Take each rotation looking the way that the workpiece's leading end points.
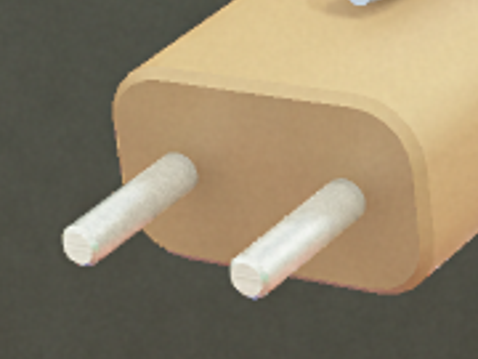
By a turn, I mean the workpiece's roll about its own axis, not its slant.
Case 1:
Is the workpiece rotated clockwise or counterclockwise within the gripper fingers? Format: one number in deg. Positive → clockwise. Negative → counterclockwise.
5

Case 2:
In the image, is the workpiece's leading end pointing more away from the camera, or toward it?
toward
